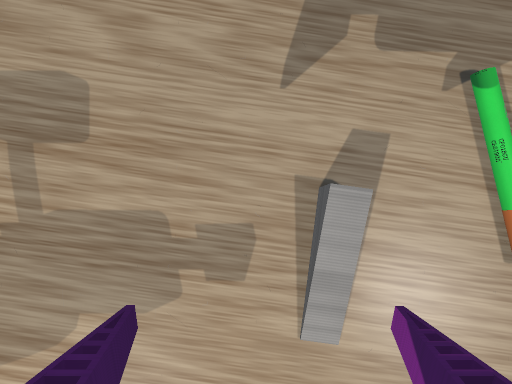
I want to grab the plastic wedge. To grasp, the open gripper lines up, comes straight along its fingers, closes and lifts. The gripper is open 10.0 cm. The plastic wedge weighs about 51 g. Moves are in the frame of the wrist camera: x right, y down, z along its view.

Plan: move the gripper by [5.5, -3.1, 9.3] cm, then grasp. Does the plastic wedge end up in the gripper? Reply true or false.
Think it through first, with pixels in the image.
Open fingertips: [269, 217] and [419, 218]
Their height above the table: 2.1 cm
Way in: clear.
The fingers overlap it by 1.0 cm from their tips.
Width at the pads: 2.8 cm
Once gripped, the pads press on it about 5° from head-on.
Weight: about 51 g
Center of mass: [334, 244]
The pads can hold that.
Answer: true

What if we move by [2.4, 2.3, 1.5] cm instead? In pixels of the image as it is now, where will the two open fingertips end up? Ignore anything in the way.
[204, 358] and [434, 358]

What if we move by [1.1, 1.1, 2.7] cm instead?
[180, 318] and [393, 319]

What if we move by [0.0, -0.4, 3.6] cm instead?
[161, 282] and [364, 283]

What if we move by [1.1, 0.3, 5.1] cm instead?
[189, 287] and [375, 288]
